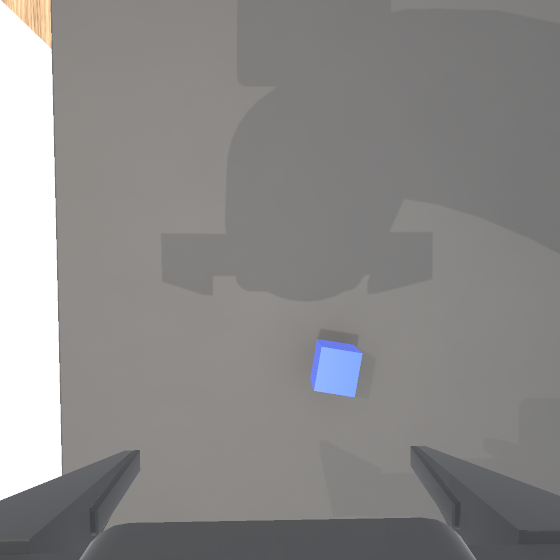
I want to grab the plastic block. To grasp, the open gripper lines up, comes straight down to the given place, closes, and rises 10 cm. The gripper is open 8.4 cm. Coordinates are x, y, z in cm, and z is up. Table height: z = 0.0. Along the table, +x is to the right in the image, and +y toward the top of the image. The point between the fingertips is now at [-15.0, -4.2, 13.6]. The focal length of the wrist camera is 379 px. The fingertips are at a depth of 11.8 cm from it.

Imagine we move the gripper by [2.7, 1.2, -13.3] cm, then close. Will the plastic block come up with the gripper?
No

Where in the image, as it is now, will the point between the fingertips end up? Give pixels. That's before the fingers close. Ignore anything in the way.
[315, 336]

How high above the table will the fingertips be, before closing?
0.3 cm

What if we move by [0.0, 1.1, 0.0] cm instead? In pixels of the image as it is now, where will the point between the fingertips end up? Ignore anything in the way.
[275, 421]

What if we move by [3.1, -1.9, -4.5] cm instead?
[346, 447]
